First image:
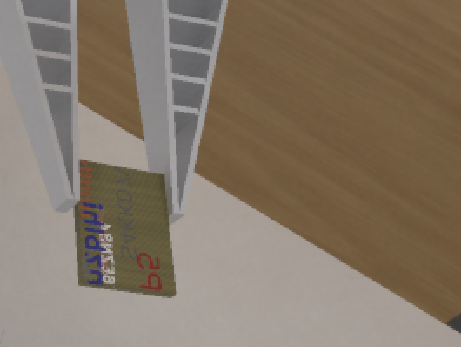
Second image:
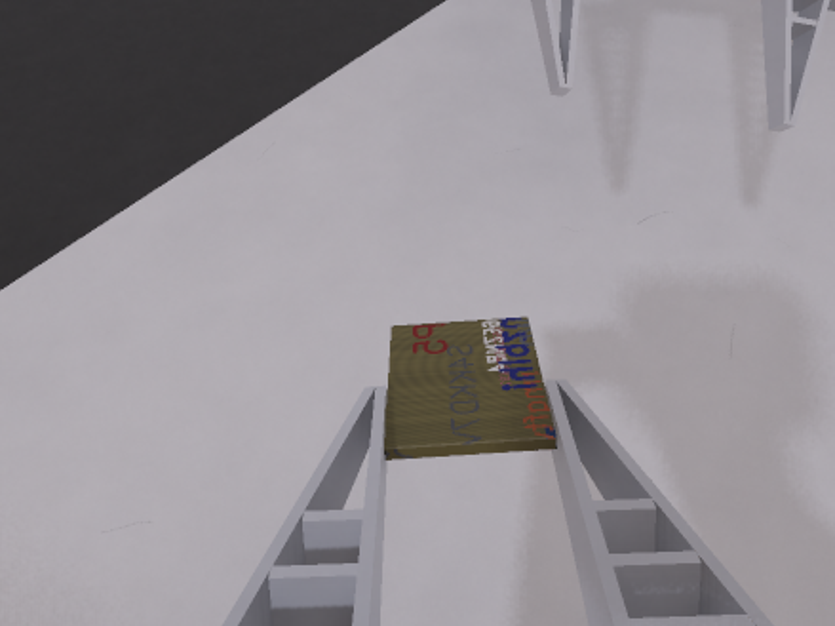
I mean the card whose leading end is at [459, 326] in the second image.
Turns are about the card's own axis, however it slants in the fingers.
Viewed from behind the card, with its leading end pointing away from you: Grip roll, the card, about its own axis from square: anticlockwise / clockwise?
Anticlockwise
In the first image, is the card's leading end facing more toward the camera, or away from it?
Toward
